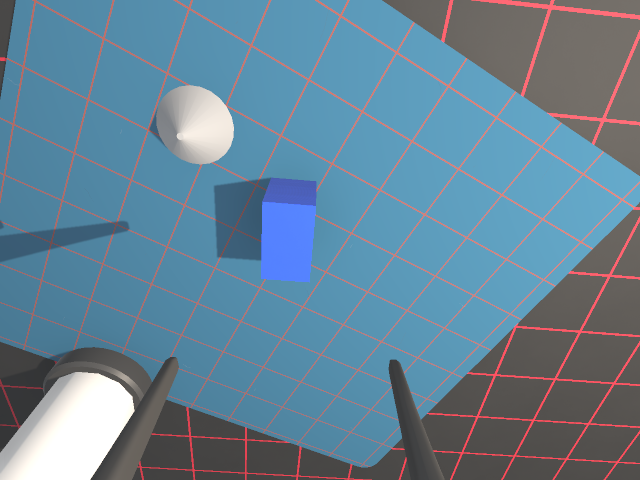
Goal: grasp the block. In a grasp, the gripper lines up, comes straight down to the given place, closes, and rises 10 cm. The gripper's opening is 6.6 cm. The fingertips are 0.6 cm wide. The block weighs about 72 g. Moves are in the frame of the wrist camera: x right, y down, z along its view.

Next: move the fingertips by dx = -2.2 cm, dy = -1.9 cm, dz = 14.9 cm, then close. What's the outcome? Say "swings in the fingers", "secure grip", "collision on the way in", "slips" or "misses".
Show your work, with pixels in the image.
Open fingertips: [225, 267] and [318, 268]
Their height above the table: 2.7 cm
Way in: clear.
The fingers overlap it by 2.0 cm from their tips.
They meet a corner or a slope.
That's too steep for friction to hold.
Answer: slips

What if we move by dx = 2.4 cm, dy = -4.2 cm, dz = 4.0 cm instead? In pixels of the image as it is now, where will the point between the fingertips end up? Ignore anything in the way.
[349, 232]

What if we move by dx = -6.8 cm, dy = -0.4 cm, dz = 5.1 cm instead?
[143, 317]

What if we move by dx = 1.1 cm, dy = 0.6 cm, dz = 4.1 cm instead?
[320, 345]

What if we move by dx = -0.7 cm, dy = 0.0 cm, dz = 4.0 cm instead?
[277, 332]
